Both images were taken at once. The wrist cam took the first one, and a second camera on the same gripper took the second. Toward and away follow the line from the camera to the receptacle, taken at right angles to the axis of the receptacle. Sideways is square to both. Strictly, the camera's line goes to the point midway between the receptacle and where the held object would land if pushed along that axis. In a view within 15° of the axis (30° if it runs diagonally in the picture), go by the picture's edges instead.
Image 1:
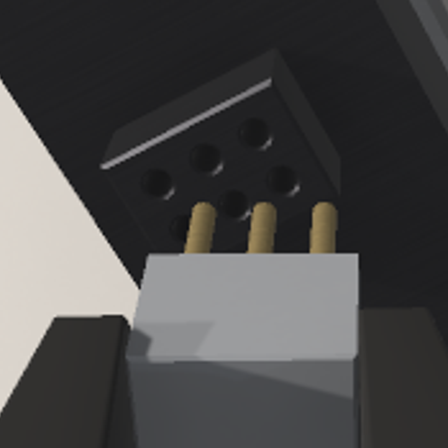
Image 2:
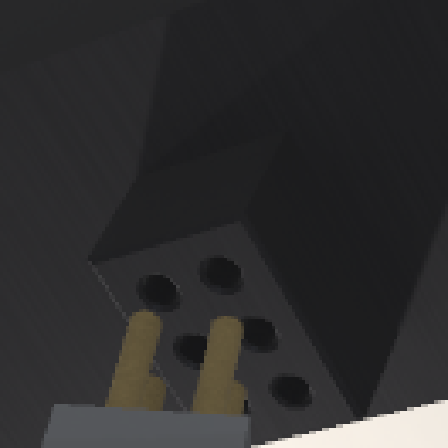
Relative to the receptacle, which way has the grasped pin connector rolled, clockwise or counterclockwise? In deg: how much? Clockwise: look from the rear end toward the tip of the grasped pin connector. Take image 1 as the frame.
Clockwise, 27 deg

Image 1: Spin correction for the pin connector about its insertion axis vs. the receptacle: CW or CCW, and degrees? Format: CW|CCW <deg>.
CCW 27

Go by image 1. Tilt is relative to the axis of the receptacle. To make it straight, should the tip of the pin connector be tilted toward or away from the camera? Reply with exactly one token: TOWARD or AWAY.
AWAY

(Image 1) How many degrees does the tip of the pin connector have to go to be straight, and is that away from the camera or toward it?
9°, away from the camera

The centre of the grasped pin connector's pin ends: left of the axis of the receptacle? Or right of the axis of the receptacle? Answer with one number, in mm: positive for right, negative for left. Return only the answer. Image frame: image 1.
5

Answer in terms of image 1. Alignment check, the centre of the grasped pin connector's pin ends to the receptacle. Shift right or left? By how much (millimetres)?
Left, 5 mm
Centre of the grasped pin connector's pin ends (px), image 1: (266, 238)
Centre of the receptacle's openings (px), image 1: (220, 182)
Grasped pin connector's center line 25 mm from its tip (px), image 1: (245, 417)
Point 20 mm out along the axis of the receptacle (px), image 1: (202, 269)
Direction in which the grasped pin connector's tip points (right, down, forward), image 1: [-0.05, -0.54, 0.84]
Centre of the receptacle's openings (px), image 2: (226, 343)
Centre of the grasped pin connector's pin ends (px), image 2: (191, 389)
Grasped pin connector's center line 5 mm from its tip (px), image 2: (178, 441)
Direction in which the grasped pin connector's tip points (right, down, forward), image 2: [0.07, -0.68, 0.73]
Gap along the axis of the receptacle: 11 mm
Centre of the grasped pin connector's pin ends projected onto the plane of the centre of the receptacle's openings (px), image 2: (240, 291)
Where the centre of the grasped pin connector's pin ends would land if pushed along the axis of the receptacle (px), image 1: (271, 194)
